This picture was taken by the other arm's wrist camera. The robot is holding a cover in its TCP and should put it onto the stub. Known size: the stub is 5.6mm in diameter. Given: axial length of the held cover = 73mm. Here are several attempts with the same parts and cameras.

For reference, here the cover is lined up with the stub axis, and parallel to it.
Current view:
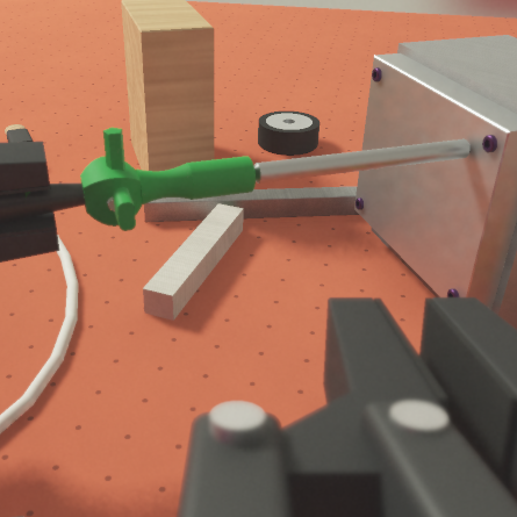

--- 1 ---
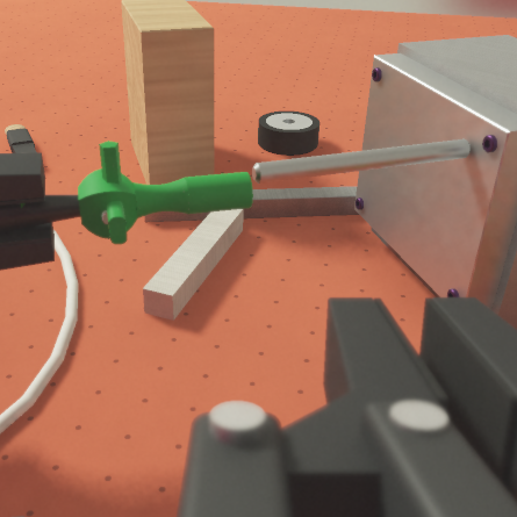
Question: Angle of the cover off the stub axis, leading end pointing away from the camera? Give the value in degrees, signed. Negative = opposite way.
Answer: -4
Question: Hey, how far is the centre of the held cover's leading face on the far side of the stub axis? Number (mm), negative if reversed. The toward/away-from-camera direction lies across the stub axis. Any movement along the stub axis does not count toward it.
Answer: -1.8
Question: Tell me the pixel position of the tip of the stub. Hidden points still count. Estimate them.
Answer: (253, 173)

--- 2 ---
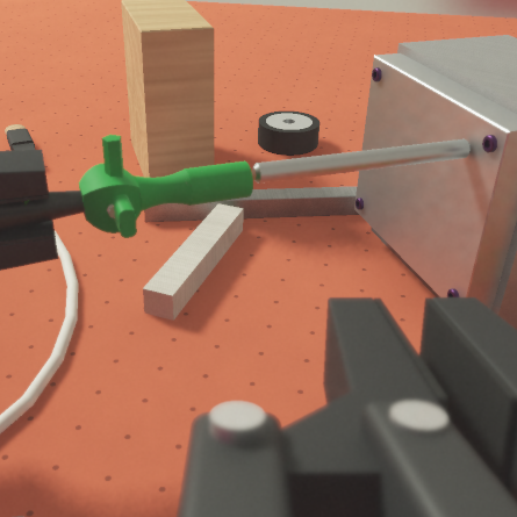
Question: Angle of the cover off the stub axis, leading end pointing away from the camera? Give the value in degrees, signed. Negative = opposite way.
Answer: 2
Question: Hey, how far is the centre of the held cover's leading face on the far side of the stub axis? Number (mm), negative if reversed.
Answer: 1.0
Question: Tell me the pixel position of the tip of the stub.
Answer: (253, 173)
